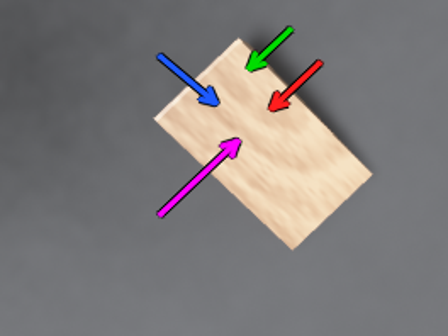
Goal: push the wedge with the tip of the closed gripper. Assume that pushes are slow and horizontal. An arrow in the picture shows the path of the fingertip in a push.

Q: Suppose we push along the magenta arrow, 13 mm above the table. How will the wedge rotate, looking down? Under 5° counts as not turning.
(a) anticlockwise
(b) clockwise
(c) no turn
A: c
